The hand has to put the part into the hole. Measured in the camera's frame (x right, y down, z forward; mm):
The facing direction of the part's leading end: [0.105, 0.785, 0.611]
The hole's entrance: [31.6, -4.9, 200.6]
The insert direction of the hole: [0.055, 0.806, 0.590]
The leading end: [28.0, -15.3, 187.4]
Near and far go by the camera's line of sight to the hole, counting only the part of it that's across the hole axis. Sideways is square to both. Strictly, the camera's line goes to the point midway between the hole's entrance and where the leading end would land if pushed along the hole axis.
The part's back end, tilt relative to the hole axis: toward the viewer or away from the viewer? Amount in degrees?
toward, 2 deg
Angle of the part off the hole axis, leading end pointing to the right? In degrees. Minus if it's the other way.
3
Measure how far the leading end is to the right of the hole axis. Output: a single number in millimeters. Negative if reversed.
-2.1
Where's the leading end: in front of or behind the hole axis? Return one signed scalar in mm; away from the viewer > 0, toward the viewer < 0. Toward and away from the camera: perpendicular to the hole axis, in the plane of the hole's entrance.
-4.9
